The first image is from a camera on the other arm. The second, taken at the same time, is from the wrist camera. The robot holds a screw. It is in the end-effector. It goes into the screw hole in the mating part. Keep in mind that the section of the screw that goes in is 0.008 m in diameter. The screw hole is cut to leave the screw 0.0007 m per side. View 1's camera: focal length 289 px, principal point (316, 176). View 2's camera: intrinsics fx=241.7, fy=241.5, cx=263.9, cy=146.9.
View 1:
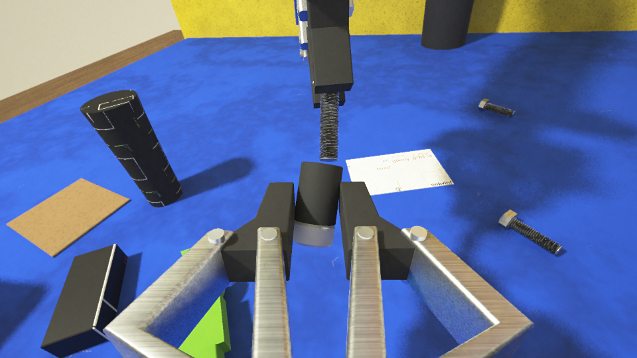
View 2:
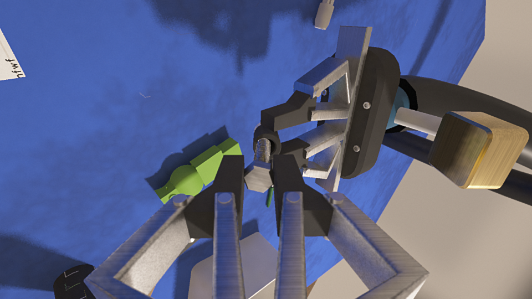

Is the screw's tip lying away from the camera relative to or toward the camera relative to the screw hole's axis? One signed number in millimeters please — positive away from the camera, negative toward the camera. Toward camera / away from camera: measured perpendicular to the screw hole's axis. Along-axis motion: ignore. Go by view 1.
2.1
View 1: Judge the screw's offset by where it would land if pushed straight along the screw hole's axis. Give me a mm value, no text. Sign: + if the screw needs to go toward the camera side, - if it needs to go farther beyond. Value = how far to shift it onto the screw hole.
2.1
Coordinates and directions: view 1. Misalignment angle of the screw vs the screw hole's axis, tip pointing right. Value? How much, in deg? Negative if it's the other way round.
7
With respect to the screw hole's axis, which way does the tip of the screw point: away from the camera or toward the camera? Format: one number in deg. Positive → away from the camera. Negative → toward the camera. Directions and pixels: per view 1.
-5
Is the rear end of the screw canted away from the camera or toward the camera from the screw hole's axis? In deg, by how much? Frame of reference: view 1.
Away, 5 degrees
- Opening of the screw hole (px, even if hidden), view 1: (322, 164)
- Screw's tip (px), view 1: (328, 160)
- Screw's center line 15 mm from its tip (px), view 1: (329, 123)
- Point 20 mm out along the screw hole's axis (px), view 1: (329, 114)
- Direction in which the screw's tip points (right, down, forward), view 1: [-0.02, 0.99, -0.10]
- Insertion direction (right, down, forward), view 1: [-0.14, 0.99, -0.02]
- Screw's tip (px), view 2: (263, 144)
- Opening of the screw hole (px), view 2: (267, 147)
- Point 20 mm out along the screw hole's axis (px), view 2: (268, 160)
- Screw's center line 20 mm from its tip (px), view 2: (261, 161)
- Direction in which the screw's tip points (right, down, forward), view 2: [0.06, -0.44, 0.90]
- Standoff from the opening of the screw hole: 2.1 mm
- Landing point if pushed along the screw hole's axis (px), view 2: (263, 143)
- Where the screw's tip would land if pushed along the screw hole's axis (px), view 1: (328, 165)
